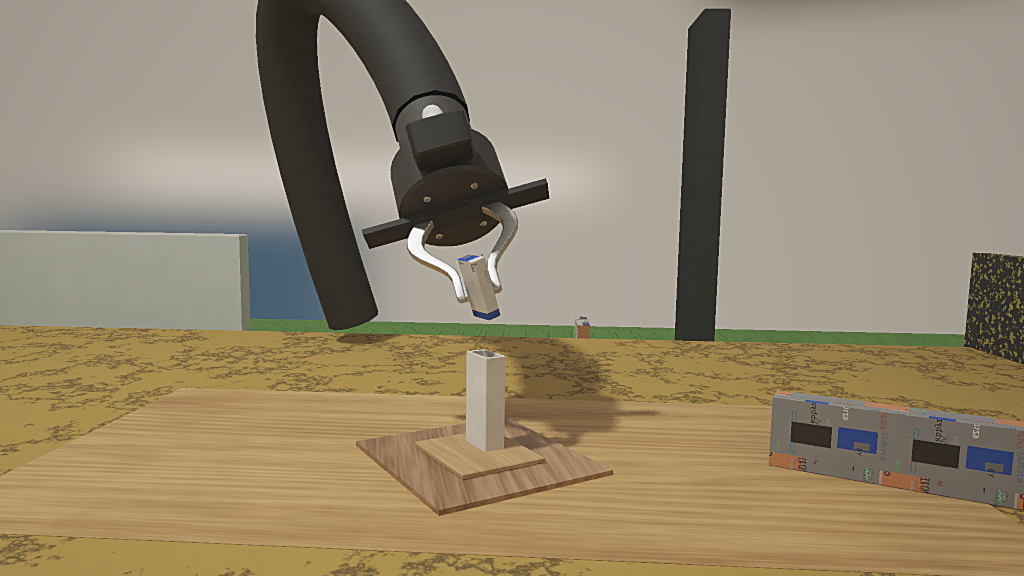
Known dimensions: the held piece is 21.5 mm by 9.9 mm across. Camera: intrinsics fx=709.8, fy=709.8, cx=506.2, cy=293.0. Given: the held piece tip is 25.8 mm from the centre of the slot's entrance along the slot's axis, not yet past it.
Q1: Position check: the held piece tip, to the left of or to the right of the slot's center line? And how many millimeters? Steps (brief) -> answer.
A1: Leading end at (487, 315), slot at (485, 353)
Gap along the axis ≈ 25.8 mm
Pushed straight in, it lands at (486, 353)
Its miss has a component of 0.7 px to the right
Scale that way ≈ 1.5 px/mm
Offset = 0.7 / 1.5 = 0.5 mm
Answer: 0.5 mm right

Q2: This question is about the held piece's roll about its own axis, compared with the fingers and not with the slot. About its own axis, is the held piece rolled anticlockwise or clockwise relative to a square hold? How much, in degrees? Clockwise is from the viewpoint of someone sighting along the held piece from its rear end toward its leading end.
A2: 27 deg anticlockwise

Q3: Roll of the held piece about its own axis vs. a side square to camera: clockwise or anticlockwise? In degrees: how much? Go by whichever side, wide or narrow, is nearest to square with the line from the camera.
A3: 27 deg anticlockwise

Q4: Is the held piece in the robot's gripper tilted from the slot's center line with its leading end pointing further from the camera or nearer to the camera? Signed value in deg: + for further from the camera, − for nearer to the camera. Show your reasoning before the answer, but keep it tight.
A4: If it were straight, the held piece would be seen about 81° from end-on
It's seen about 72° from end-on
Its rear end leans 81 - 72 = 9° nearer to the camera, so its leading end points further from the camera
Answer: 9

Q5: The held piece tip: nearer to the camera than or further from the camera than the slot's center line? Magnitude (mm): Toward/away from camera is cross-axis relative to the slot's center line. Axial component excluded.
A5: Unclear from this view: probably between 7.0 mm nearer and 7.0 mm further. I'd look again from closer, or from another side.

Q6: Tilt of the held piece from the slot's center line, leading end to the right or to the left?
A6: right
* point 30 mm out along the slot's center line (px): (486, 309)
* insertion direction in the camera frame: [-0.02, 0.99, 0.12]
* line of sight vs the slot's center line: 78 deg
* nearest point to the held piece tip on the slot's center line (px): (486, 315)
